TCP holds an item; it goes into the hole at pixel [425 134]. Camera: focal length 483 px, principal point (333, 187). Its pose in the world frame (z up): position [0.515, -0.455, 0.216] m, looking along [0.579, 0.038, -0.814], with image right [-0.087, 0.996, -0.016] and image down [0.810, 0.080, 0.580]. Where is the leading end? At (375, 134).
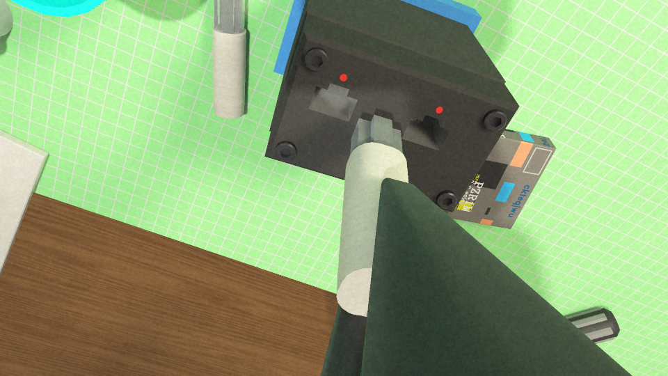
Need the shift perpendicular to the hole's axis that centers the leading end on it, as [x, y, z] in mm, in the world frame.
[5.4, 16.3, 0.0]
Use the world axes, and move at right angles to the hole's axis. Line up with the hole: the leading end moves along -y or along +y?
+y
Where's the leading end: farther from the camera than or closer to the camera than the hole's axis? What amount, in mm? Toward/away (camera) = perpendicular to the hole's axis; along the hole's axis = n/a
Closer, 10.5 mm
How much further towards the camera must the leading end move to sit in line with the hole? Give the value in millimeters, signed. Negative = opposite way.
-10.5
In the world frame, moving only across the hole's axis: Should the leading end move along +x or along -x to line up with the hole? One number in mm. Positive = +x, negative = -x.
5.4
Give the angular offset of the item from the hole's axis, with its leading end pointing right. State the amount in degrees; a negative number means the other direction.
3
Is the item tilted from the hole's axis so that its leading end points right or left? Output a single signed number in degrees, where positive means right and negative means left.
3
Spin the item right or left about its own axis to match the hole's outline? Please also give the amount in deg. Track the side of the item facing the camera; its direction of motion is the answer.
Right, 2°
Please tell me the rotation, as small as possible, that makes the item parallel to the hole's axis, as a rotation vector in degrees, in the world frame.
[-3, -2, 0]
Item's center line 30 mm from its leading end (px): (376, 206)
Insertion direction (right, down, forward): [0.02, -0.58, 0.81]
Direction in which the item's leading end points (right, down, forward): [0.06, -0.61, 0.79]
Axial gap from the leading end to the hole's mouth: 12.0 mm
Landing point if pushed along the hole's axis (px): (373, 113)
